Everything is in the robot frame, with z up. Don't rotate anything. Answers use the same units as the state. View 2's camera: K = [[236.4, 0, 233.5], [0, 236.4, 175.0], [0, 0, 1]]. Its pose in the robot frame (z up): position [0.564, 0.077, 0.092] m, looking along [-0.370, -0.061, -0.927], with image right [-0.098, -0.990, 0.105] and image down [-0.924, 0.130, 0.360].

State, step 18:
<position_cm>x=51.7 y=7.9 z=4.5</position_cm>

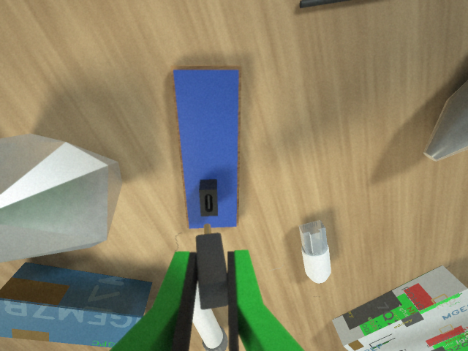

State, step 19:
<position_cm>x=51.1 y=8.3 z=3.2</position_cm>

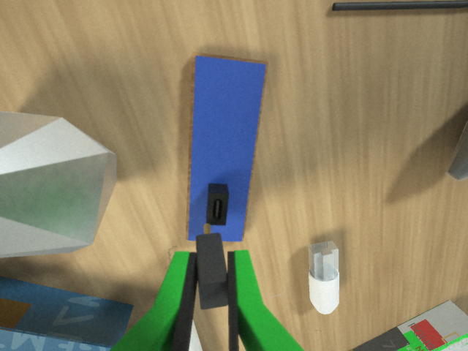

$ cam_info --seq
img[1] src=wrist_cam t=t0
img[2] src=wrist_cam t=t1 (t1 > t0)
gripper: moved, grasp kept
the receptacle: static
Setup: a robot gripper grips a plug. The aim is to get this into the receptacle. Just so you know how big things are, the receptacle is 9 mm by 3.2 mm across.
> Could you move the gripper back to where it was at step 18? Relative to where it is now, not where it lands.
x=0.6 y=-0.4 z=1.3
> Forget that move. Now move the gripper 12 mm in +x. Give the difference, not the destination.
x=1.2 y=0.0 z=0.0
